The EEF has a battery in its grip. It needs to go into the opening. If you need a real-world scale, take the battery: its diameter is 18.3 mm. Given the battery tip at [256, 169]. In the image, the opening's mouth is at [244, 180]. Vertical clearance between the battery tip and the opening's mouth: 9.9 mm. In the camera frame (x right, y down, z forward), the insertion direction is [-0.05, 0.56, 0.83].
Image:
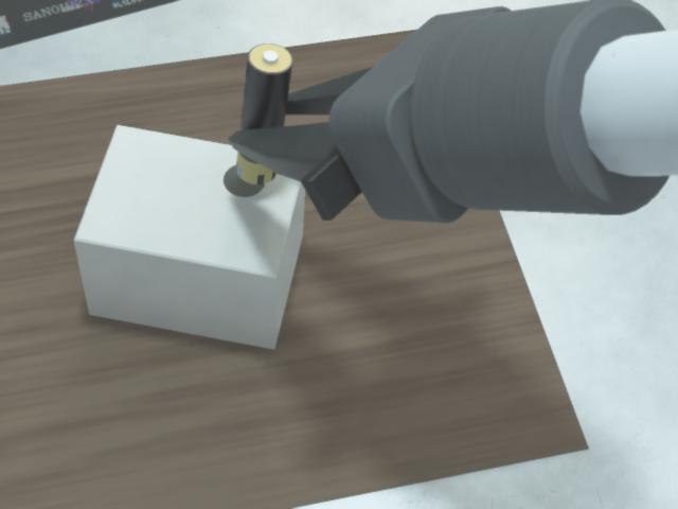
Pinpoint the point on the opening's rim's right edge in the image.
[265, 179]

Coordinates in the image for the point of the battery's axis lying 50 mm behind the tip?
[267, 85]

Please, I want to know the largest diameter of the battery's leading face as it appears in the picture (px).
42 px

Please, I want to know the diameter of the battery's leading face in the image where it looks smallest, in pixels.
30 px

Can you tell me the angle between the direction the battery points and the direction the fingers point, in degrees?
50 degrees

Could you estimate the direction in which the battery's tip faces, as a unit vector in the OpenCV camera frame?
[-0.13, 0.63, 0.76]

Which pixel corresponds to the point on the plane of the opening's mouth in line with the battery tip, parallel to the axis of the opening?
[256, 183]

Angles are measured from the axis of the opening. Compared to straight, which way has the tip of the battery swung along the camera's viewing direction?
Toward the camera

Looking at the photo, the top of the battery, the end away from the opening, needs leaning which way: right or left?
left

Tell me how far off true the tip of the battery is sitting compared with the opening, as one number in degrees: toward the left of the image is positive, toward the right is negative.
5°

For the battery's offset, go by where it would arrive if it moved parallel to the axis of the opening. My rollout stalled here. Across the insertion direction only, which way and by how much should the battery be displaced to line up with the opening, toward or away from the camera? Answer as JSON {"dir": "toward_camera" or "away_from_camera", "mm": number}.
{"dir": "away_from_camera", "mm": 2.0}
